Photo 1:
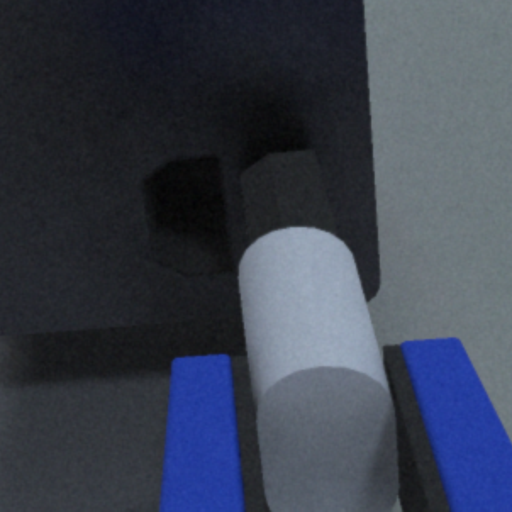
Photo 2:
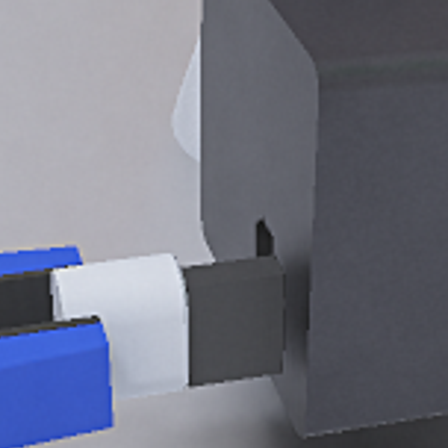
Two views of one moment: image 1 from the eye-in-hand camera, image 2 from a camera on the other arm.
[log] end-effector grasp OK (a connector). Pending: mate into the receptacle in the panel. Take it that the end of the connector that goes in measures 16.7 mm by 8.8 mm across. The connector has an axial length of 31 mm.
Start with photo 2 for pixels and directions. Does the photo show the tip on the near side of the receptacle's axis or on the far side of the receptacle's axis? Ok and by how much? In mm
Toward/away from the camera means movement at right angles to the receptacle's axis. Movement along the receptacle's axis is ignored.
near side, 10.0 mm

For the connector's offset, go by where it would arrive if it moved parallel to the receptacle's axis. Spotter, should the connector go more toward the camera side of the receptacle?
No

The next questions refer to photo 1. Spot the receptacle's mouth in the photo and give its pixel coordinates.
(187, 218)

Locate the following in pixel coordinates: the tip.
(281, 210)

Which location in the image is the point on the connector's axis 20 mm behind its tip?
(308, 349)

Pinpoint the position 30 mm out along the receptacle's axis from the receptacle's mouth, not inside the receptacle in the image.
(199, 446)

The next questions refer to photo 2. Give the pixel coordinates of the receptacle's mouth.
(264, 272)

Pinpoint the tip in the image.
(276, 308)

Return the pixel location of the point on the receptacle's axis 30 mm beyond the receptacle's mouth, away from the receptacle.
(64, 300)

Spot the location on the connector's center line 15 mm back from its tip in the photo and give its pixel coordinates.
(173, 322)

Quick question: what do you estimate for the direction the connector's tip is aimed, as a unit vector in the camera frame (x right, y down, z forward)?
[0.93, -0.16, 0.32]

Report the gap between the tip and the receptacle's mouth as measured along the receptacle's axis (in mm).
1.3 mm

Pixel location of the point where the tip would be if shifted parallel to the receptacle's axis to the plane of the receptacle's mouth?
(285, 306)

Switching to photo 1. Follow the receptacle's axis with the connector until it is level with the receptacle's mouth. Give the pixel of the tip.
(280, 202)

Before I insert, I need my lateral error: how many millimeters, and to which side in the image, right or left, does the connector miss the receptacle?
11.3 mm, right
